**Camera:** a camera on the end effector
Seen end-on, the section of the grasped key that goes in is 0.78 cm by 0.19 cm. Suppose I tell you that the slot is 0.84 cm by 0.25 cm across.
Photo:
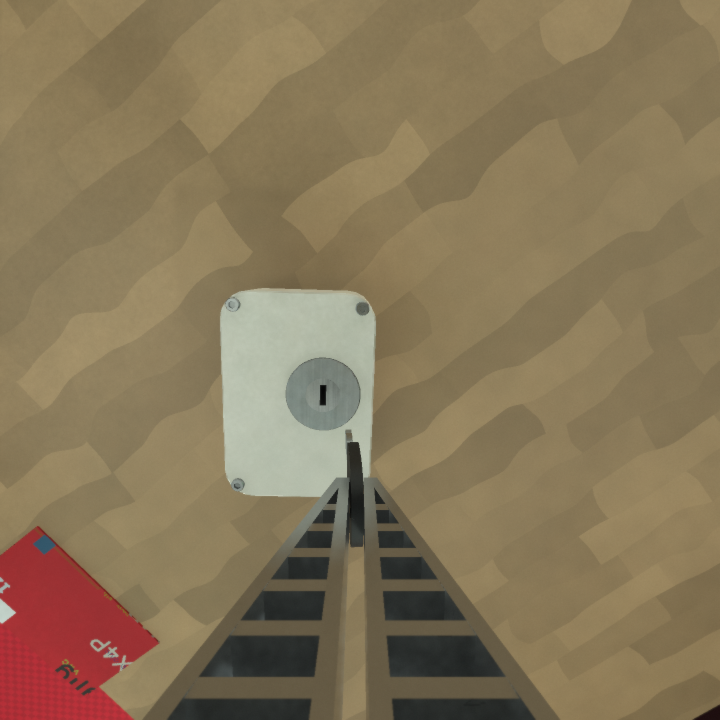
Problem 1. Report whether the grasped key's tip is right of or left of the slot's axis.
right

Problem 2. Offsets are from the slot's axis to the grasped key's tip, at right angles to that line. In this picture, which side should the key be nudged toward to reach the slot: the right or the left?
It should be nudged toward the left.

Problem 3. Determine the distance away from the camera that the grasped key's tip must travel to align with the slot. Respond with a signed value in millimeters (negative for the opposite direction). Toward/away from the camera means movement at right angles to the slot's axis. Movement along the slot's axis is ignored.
-5.0

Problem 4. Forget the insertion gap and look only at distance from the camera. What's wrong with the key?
Too far from the camera.

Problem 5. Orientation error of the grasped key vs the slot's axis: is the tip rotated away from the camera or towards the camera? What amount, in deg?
towards, 4 degrees
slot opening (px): (323,395)
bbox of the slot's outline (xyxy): [319, 384, 326, 405]
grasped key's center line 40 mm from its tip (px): (355,504)
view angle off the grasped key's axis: 26 degrees
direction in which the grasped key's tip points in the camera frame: [-0.08, -0.28, 0.96]
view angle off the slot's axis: 17 degrees
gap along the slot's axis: 24.3 mm
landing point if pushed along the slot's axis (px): (348,411)
